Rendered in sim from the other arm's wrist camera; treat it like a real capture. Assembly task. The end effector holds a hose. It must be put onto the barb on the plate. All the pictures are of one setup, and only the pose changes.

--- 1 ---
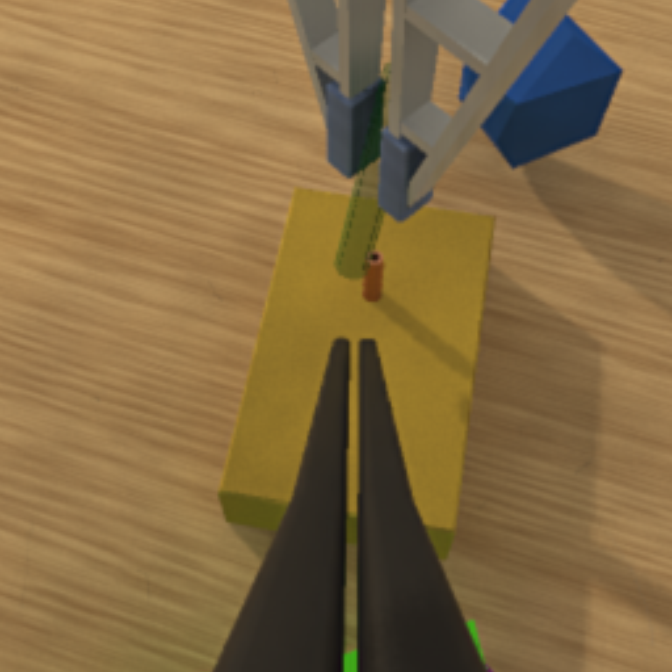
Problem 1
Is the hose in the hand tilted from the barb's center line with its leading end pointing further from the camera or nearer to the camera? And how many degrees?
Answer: 9 degrees nearer
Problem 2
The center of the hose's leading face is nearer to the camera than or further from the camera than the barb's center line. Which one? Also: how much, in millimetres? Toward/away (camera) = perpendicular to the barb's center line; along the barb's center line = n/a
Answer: 4.8 mm nearer
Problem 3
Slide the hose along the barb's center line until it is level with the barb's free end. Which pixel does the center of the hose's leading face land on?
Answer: (350, 275)

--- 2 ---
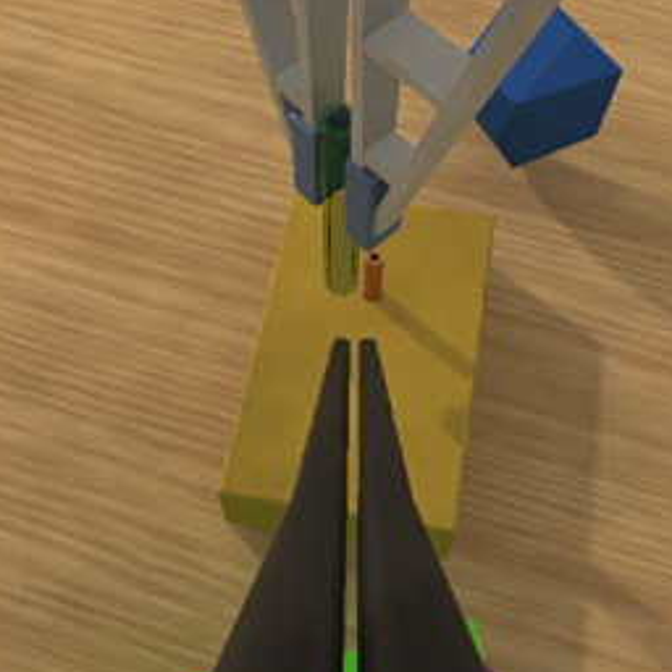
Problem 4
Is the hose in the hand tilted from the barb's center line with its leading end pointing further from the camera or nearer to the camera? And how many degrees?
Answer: 0 degrees
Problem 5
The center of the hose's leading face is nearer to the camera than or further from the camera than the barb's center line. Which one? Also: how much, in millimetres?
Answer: 7.9 mm nearer
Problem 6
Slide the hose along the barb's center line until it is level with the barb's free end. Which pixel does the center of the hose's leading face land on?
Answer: (341, 288)

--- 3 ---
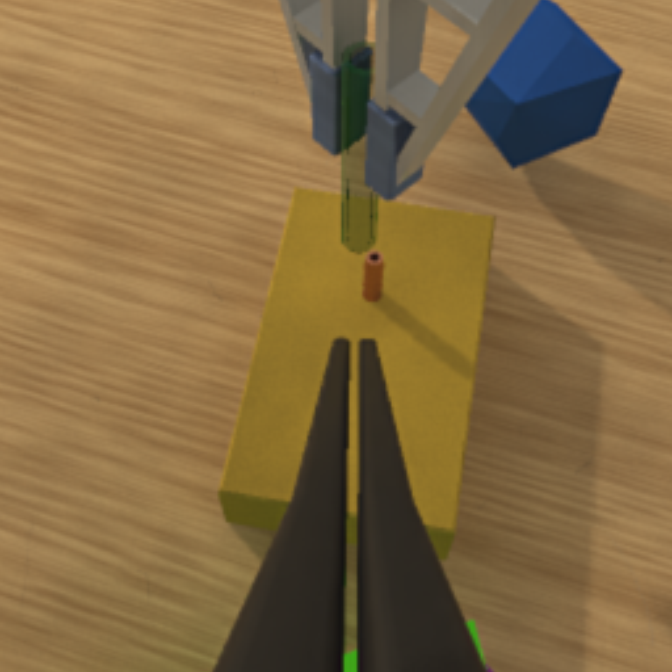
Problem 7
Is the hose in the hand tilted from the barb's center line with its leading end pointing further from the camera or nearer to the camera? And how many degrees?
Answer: 0 degrees
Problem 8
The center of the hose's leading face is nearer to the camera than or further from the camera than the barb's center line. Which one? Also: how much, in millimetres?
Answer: 3.5 mm nearer
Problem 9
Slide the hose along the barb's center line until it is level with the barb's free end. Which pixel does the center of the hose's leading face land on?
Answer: (357, 270)

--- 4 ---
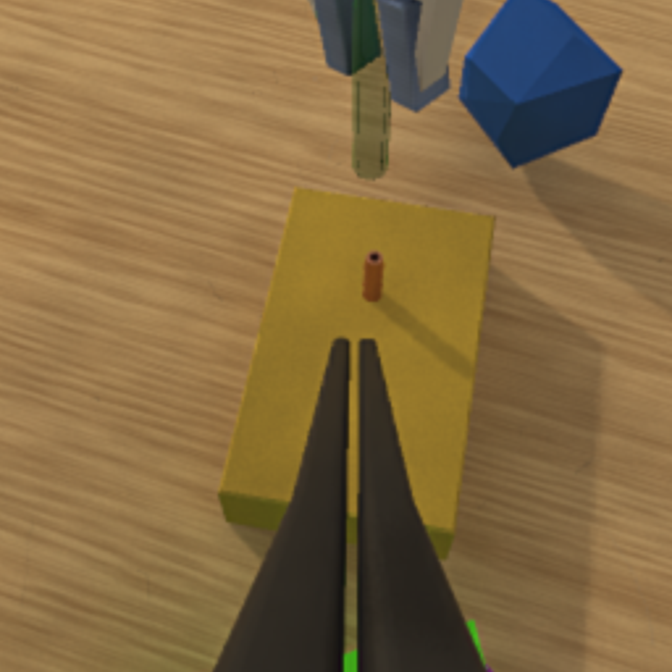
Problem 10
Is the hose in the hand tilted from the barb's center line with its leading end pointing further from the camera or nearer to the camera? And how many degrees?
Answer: 2 degrees nearer
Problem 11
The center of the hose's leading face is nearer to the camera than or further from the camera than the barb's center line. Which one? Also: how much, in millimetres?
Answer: 8.7 mm further
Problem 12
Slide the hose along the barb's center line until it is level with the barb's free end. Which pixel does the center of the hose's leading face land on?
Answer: (367, 222)

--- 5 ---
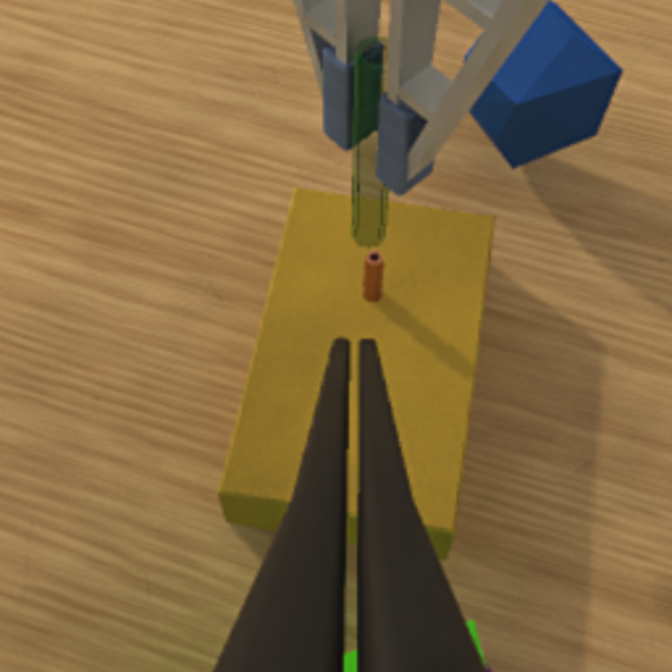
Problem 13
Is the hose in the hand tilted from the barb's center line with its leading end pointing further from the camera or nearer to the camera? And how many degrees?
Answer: 0 degrees
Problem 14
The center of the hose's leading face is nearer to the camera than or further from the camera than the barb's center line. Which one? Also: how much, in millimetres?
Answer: 1.8 mm nearer
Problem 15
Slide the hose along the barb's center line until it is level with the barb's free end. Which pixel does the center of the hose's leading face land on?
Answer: (366, 264)

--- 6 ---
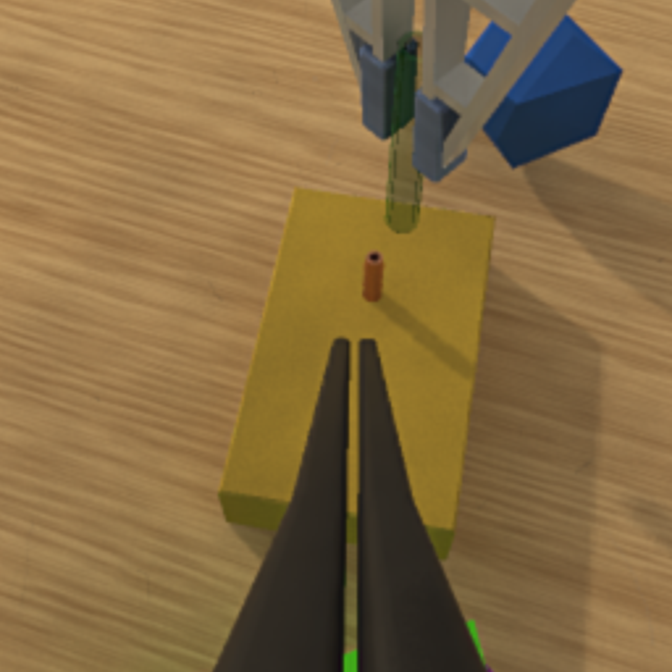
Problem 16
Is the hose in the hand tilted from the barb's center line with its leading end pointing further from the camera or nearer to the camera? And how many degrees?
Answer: 1 degree nearer
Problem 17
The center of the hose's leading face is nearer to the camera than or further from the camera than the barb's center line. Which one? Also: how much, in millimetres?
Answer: 7.1 mm further
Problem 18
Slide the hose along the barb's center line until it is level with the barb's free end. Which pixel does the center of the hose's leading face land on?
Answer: (400, 231)

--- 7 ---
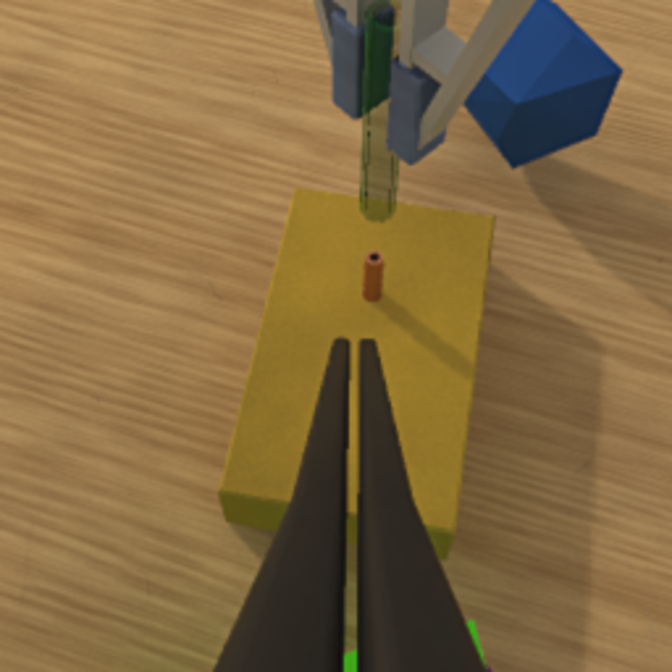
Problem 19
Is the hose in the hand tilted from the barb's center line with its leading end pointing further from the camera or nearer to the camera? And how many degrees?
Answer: 0 degrees
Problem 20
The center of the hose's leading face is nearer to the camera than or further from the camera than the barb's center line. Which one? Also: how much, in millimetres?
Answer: 0.0 mm
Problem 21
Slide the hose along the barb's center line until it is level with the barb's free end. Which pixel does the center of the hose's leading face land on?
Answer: (374, 257)

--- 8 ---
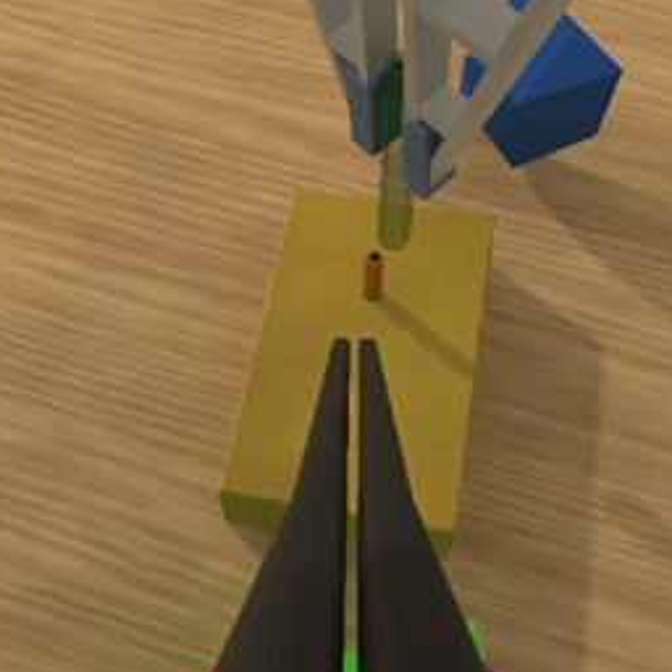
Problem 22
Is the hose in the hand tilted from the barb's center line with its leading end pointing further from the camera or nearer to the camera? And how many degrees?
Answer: 2 degrees nearer
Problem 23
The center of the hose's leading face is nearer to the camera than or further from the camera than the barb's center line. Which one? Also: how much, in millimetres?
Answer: 4.6 mm further
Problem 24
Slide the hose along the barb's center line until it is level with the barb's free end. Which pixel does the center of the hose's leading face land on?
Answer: (393, 240)
